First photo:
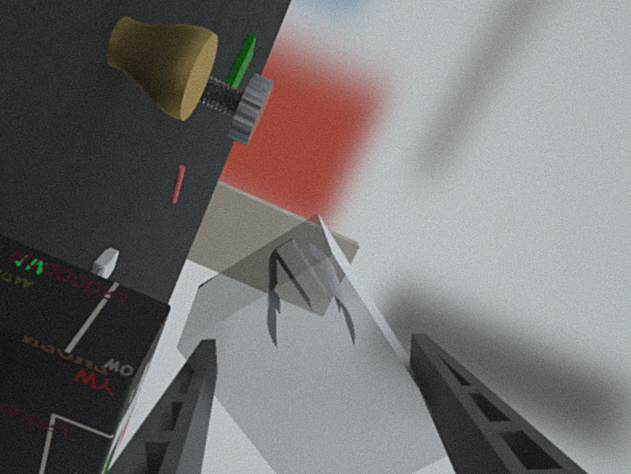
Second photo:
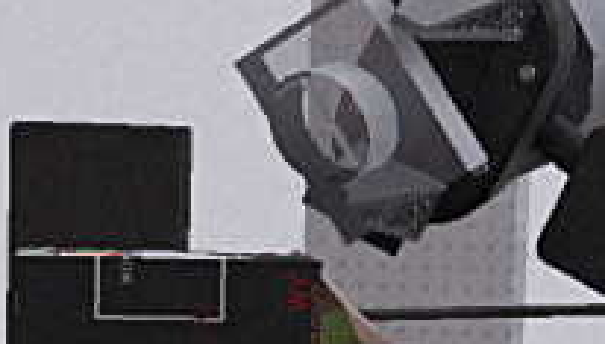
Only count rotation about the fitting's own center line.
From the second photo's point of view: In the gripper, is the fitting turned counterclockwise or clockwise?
Clockwise
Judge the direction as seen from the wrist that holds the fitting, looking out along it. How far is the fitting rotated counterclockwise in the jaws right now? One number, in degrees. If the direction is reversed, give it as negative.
31
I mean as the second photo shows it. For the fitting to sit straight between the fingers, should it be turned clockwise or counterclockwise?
Counterclockwise
